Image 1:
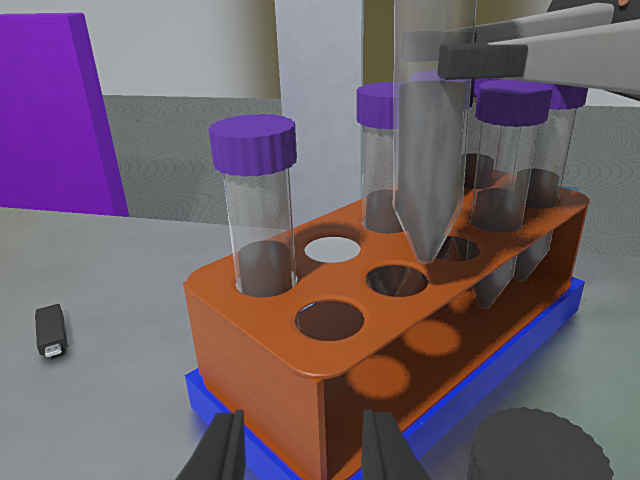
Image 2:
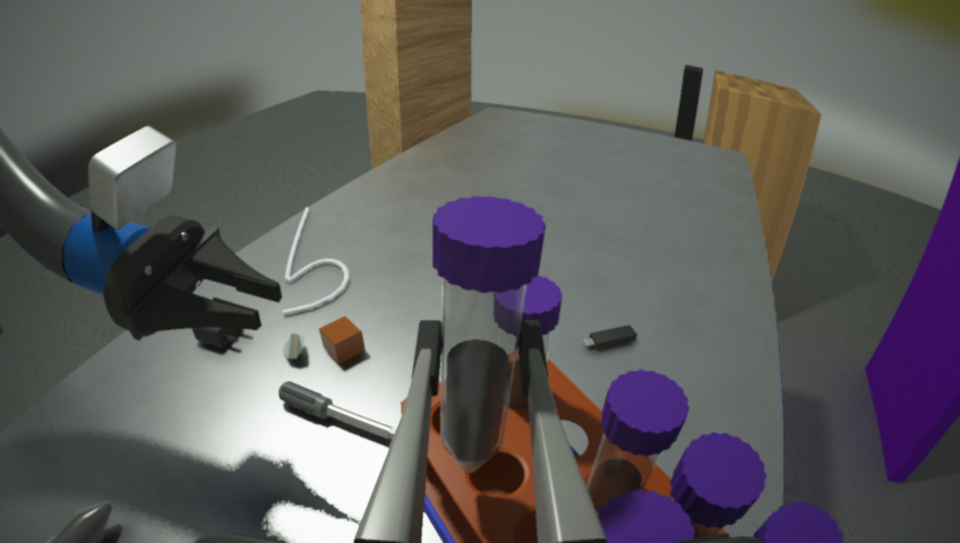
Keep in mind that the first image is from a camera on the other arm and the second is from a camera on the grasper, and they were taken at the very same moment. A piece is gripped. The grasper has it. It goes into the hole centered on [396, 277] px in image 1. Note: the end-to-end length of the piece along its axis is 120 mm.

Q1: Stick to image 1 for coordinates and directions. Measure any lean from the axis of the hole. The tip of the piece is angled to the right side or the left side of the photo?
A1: It is angled to the right side.
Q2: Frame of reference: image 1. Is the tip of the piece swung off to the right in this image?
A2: Yes.
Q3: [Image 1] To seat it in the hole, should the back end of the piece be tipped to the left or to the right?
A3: right
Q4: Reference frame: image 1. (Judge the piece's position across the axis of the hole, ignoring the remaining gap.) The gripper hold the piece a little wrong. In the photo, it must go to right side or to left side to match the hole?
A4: Left side
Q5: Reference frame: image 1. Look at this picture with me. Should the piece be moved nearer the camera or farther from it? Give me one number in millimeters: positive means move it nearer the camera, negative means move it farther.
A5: -9.3 mm
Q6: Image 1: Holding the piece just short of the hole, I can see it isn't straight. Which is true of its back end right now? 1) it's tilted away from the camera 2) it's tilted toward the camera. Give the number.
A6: 1
